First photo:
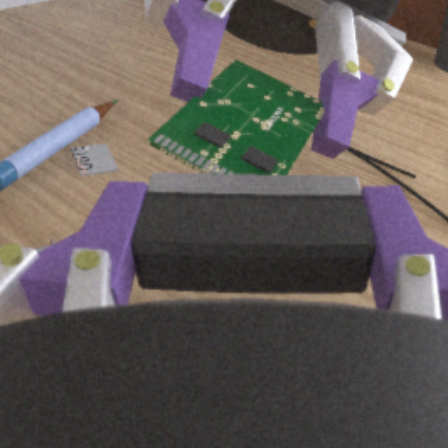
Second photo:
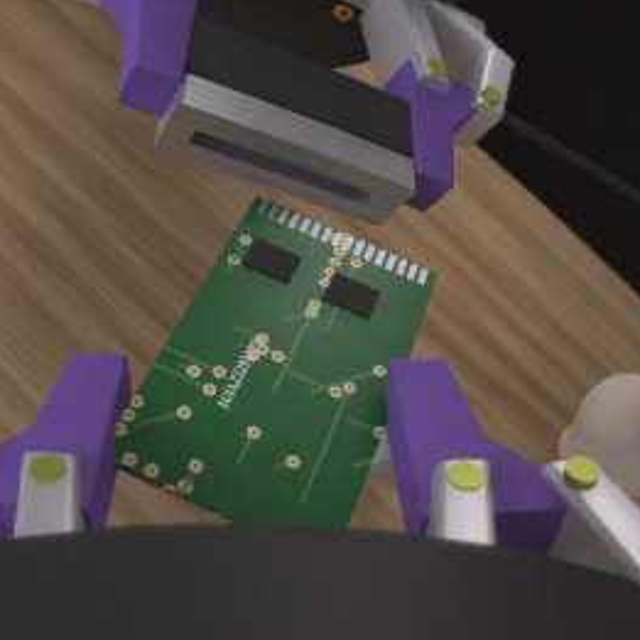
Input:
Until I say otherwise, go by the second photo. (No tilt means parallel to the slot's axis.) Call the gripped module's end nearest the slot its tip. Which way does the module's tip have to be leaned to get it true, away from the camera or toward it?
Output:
Toward
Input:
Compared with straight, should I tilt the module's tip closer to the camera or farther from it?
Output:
Closer to the camera.
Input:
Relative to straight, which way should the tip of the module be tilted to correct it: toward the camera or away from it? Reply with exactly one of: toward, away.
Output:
toward
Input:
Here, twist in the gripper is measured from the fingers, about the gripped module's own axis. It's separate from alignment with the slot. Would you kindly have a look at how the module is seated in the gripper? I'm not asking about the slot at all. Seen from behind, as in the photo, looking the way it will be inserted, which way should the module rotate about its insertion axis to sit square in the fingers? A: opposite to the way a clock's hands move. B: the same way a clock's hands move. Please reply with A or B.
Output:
A
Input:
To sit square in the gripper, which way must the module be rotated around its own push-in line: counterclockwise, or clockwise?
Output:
It must be rotated counterclockwise, by 9 degrees.
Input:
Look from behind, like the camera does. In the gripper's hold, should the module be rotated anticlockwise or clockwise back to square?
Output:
It should be rotated anticlockwise by 9 degrees.
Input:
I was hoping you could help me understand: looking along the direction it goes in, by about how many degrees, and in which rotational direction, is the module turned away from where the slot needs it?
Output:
18° counterclockwise
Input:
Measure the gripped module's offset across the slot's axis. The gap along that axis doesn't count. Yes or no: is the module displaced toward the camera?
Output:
No
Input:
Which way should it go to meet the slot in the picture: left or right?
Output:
Left
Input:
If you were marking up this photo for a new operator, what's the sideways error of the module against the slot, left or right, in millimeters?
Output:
Right, 10 mm
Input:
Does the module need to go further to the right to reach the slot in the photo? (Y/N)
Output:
N
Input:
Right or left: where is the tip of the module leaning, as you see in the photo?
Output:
right
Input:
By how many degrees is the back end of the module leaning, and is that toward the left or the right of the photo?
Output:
18°, toward the left.
